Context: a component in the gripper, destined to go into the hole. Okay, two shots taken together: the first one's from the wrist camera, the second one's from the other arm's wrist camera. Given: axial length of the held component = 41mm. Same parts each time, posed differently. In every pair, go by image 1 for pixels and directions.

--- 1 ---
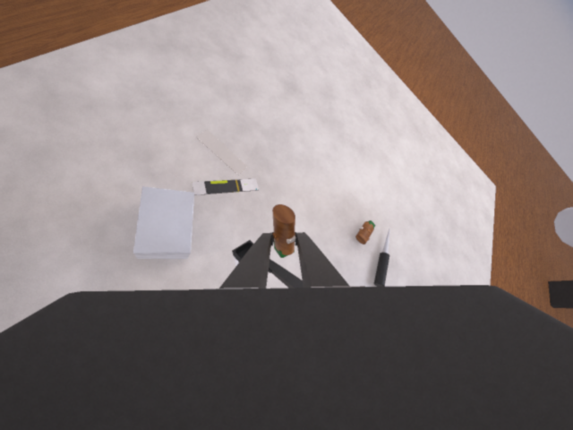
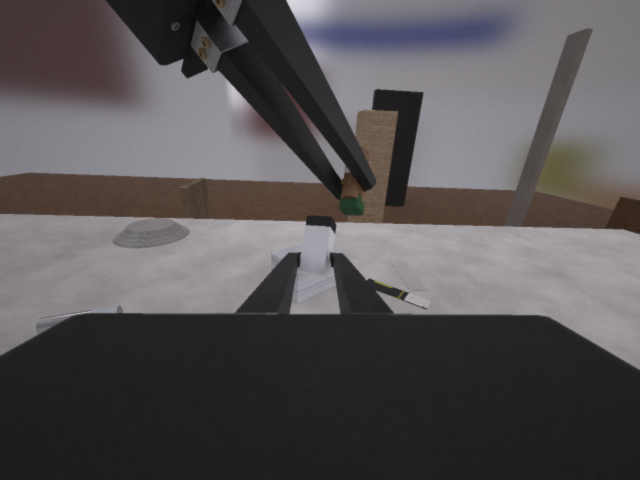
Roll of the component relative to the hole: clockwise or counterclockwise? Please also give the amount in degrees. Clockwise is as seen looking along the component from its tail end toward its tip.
clockwise, 10°
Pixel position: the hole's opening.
(247, 251)

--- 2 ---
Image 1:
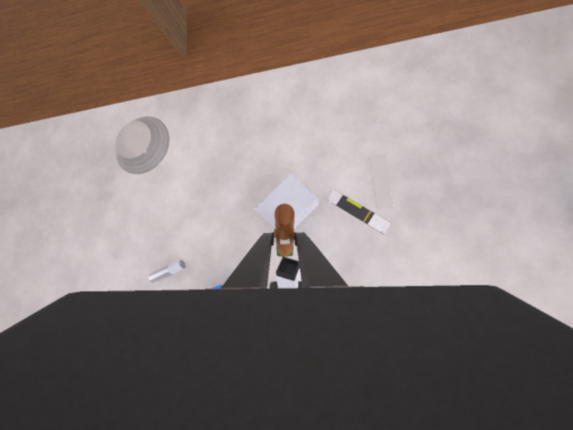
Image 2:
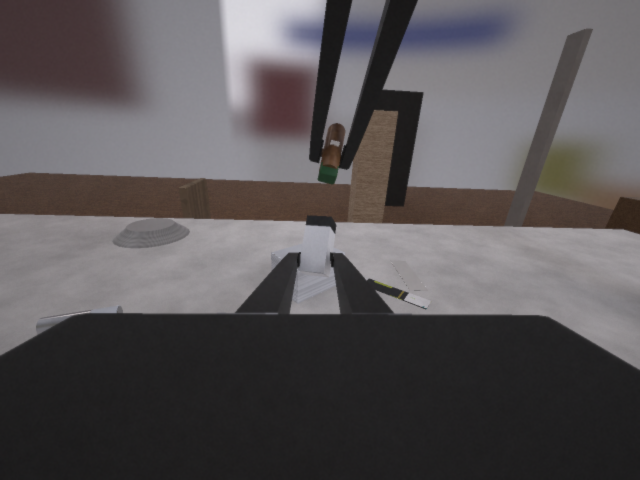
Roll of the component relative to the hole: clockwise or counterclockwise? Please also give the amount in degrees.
counterclockwise, 21°
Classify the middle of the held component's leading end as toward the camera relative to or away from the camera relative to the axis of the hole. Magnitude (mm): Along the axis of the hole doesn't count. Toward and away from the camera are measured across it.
toward, 4.1 mm
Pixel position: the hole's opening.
(288, 266)

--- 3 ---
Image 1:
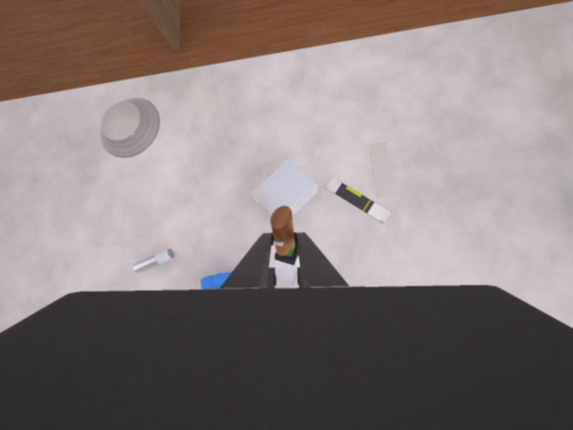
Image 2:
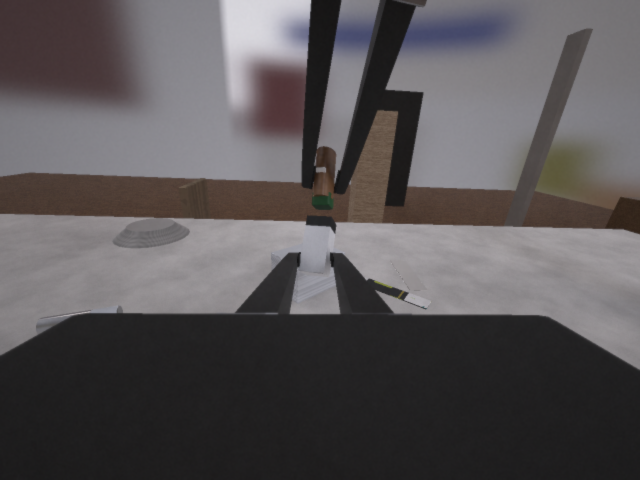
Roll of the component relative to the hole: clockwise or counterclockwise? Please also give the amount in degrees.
clockwise, 2°
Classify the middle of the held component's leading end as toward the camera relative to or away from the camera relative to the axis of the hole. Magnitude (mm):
toward, 5.0 mm
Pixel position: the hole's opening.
(287, 249)

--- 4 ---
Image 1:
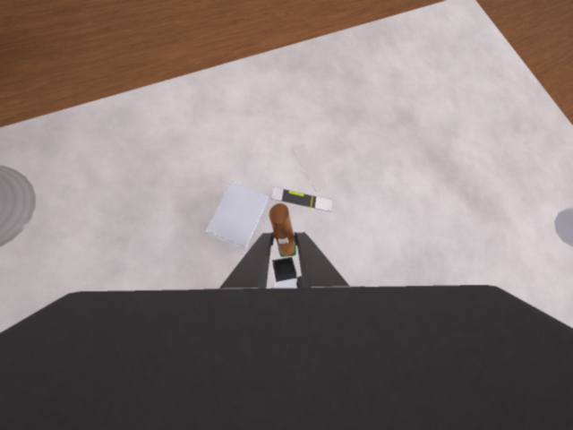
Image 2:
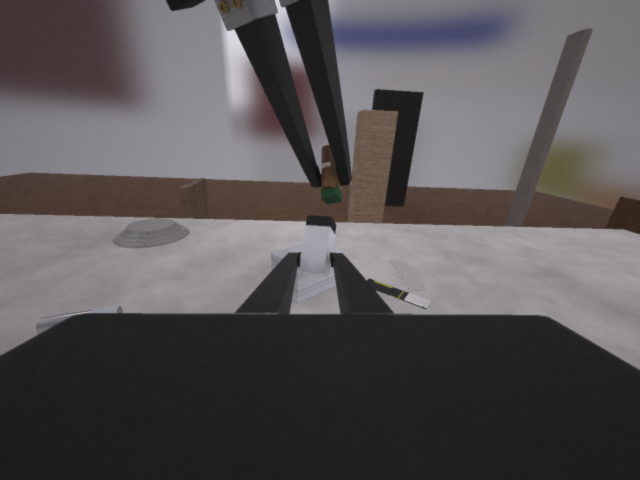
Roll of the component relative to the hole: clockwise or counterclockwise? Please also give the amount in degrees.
clockwise, 11°
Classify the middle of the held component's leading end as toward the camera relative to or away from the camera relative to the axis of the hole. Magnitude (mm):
away, 3.1 mm
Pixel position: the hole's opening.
(284, 266)
